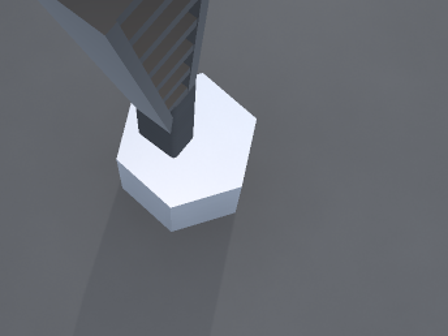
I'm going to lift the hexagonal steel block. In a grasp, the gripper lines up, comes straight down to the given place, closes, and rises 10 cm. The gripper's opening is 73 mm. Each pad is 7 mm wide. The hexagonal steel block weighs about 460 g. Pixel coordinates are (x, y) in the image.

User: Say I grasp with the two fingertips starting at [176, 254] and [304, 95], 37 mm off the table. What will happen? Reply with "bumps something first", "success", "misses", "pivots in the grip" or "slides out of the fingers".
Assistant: misses
